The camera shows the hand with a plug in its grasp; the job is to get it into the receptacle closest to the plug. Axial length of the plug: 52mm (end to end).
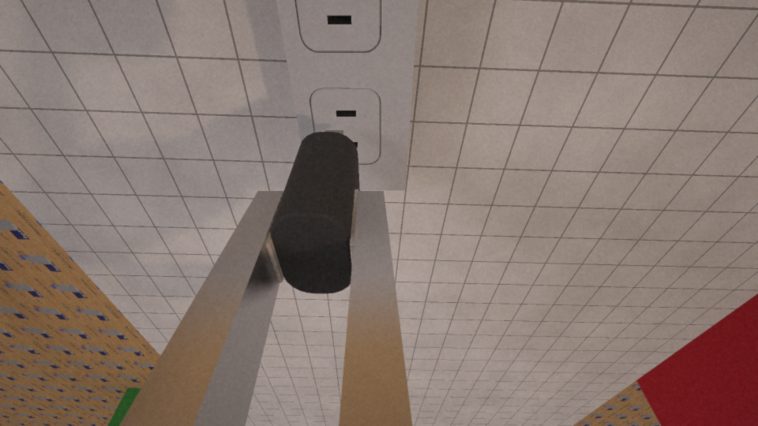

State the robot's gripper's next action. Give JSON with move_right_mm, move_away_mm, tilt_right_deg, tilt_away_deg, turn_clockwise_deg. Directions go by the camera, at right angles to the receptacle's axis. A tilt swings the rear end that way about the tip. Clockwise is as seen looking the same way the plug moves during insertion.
{"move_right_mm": 2.8, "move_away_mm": -2.7, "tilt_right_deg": 0, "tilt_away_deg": 0, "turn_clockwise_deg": 0}
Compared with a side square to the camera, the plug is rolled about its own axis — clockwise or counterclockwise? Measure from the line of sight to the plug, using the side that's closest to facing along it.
Counterclockwise
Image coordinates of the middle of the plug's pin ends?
(336, 147)
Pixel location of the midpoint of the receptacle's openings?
(347, 129)
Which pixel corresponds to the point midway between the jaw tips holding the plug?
(324, 209)
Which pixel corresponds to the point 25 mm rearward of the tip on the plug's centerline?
(327, 191)
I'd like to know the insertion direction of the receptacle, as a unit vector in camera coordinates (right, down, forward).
[0.00, -0.67, 0.74]
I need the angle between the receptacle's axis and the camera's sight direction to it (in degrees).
29
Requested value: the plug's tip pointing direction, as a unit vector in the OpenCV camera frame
[0.01, -0.67, 0.74]
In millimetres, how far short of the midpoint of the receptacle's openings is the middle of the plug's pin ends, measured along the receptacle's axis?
9.5 mm
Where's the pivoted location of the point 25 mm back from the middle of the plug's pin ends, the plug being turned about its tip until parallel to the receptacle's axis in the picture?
(328, 191)
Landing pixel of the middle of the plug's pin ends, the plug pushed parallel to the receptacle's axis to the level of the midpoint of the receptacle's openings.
(338, 134)
